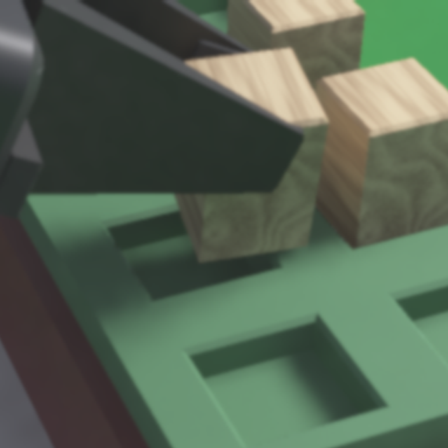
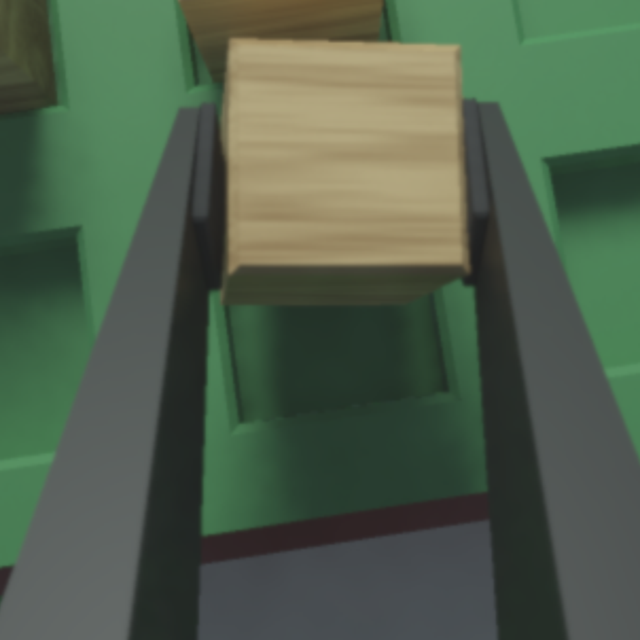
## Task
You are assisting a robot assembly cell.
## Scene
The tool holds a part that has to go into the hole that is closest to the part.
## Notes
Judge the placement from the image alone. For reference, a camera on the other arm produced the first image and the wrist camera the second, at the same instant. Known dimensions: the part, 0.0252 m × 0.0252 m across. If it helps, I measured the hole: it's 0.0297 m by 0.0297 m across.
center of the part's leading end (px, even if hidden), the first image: (237, 219)
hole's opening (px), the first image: (189, 244)
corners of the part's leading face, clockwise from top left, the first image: (175, 192), (270, 178), (301, 246), (202, 261)
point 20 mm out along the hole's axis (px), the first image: (190, 170)
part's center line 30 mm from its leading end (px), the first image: (249, 115)
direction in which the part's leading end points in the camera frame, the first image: [-0.03, 0.63, 0.78]
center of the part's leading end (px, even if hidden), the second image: (312, 214)
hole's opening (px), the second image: (329, 302)
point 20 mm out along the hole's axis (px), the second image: (326, 289)
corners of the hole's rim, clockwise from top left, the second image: (210, 214), (416, 184), (450, 392), (238, 424)
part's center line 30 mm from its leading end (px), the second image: (341, 168)
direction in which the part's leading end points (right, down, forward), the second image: [-0.14, 0.17, 0.98]
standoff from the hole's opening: 3 mm
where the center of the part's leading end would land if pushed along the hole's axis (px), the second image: (312, 218)
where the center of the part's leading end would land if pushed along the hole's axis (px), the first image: (236, 230)
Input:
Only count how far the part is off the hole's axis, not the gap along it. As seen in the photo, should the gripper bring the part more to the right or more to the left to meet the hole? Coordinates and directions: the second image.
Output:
It should bring it more to the right.
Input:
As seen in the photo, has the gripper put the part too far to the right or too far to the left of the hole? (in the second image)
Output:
It has put it too far to the left.
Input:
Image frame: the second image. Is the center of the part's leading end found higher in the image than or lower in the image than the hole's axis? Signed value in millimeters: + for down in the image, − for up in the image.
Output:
-12
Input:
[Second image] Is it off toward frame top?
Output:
Yes
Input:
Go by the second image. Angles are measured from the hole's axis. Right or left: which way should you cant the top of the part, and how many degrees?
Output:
Left, 8 degrees
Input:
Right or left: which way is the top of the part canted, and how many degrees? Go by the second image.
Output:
Right, 8 degrees
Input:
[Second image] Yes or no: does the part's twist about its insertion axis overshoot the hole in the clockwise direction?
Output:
Yes
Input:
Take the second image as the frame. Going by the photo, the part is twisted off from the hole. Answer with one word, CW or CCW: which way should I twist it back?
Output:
CCW
